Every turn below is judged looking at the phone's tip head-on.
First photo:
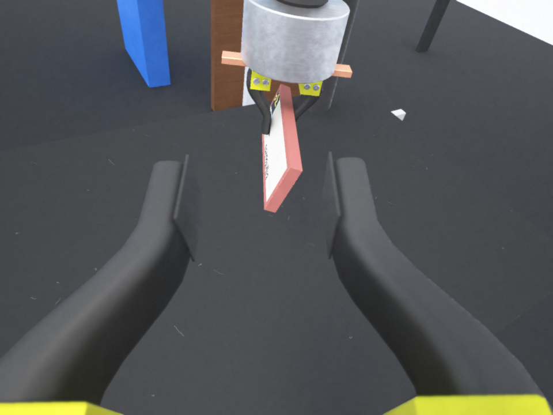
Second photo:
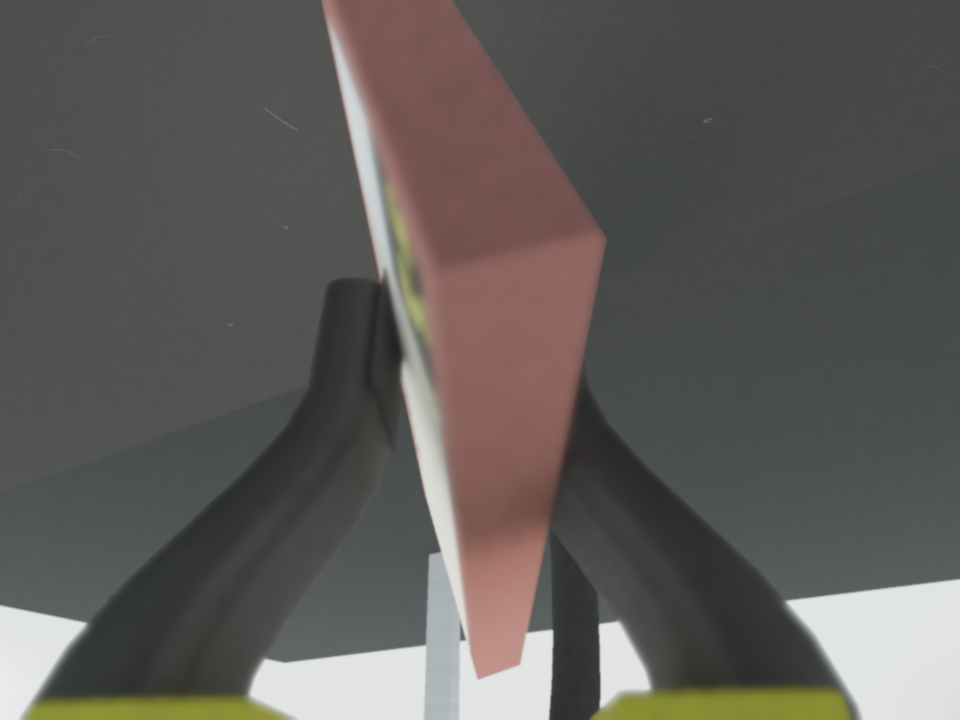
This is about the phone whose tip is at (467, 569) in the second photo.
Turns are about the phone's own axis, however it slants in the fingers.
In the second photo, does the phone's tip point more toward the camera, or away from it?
Away
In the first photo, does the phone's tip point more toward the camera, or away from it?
Toward
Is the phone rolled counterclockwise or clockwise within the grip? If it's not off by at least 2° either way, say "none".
Clockwise
